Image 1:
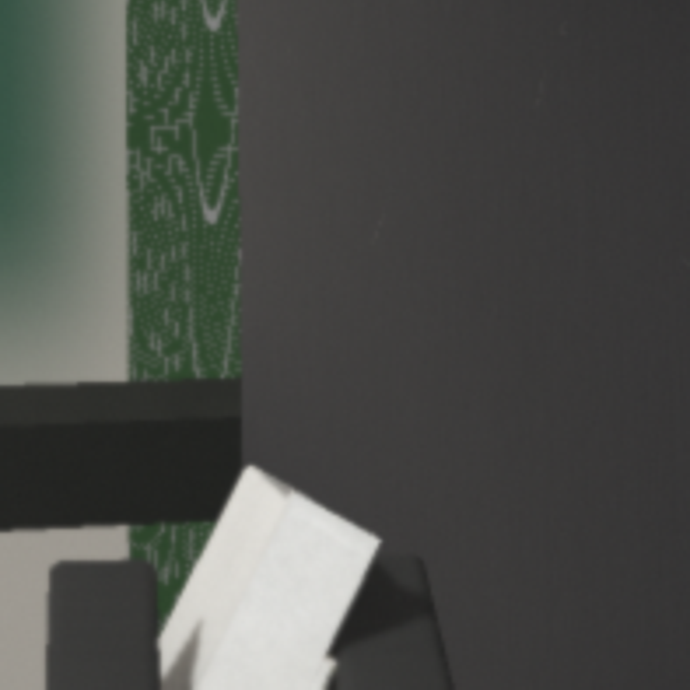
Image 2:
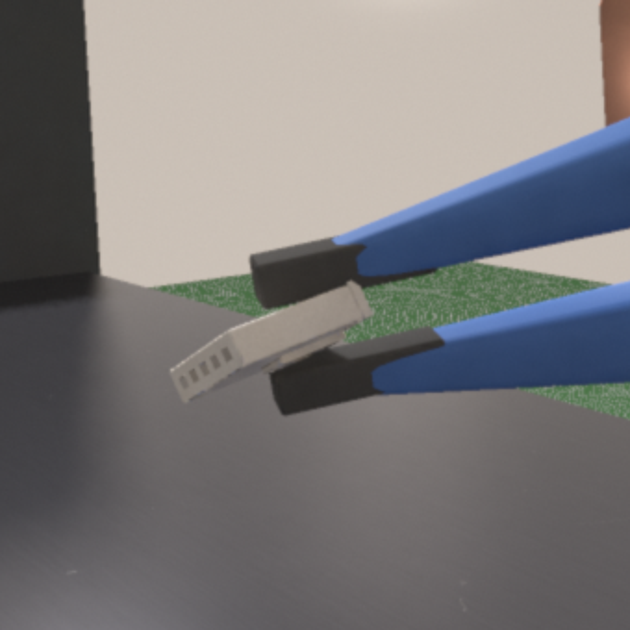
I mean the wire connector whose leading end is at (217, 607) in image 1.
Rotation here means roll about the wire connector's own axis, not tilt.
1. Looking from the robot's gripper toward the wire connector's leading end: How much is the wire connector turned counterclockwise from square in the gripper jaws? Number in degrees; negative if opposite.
-29
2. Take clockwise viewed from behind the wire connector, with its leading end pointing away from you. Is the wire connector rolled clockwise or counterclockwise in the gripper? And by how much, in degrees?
Clockwise, 29°
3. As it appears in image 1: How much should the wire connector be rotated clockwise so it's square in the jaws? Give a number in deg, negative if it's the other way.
-29
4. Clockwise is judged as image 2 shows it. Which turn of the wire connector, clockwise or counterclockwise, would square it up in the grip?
Clockwise
